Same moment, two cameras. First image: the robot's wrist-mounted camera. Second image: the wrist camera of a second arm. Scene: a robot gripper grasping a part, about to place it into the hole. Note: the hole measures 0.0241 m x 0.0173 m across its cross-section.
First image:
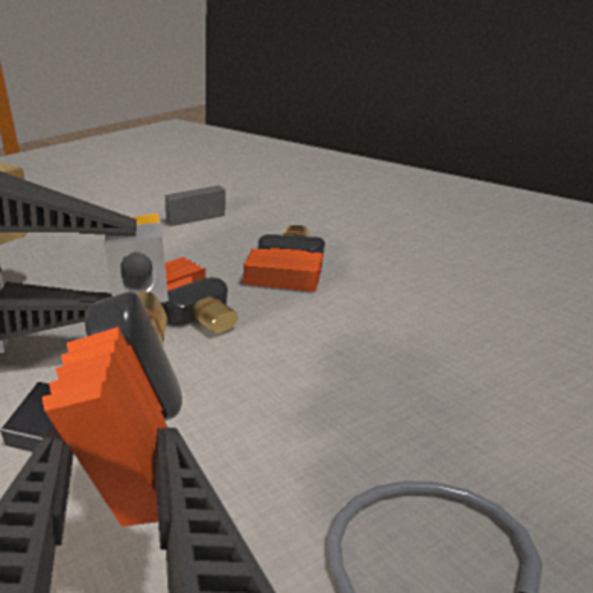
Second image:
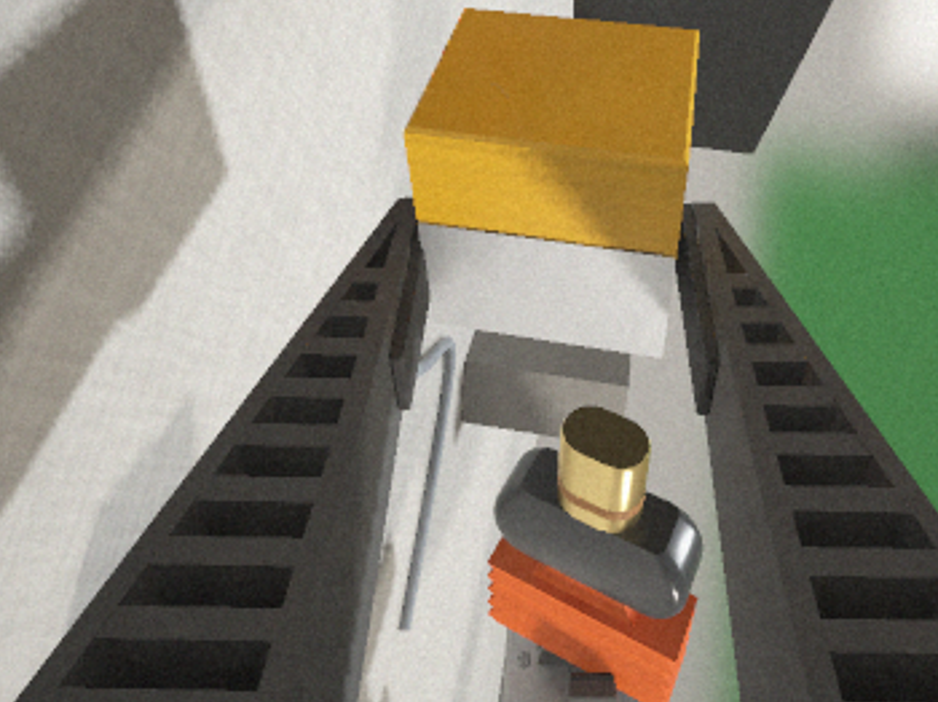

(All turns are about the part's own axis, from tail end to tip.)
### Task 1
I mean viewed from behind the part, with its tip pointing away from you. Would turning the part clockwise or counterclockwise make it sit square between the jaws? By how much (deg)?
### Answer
26° clockwise
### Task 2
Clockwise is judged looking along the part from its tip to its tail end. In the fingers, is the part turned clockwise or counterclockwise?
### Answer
Clockwise
